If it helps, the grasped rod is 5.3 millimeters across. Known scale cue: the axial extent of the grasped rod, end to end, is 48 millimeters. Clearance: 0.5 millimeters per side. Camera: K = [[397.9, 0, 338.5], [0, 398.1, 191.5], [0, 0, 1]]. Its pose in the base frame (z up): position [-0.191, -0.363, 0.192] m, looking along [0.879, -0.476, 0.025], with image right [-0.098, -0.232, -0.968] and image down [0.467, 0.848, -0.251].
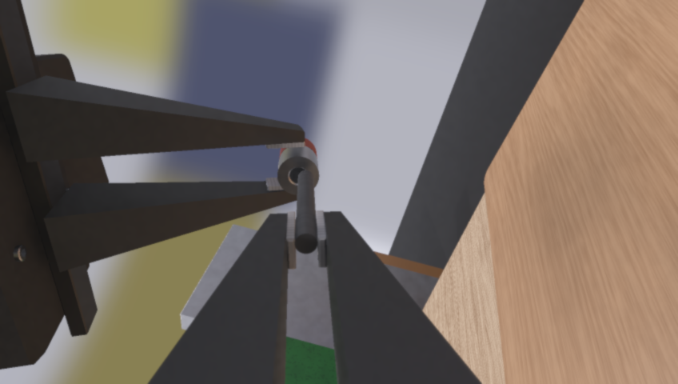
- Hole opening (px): (298, 176)
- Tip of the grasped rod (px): (305, 177)
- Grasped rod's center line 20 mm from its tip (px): (305, 199)
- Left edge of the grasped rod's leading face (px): (298, 177)
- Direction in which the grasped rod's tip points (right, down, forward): [-0.08, -0.35, 0.93]
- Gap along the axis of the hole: 6.0 mm
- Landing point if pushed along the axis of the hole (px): (305, 171)
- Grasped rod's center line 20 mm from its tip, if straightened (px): (306, 203)
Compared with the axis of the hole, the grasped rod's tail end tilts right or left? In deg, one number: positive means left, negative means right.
1
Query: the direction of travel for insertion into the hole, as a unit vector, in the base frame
[0.61, -0.76, 0.22]
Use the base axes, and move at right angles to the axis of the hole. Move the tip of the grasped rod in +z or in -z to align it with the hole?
+z
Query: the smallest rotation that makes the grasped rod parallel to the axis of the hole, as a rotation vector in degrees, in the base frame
[-1, -2, -4]
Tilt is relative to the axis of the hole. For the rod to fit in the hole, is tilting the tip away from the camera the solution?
No
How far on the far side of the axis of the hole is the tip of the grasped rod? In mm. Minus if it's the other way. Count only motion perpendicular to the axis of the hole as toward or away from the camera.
-1.9
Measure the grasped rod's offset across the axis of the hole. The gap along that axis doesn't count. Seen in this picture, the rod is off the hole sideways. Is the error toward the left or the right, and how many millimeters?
Toward the right, 2.6 mm
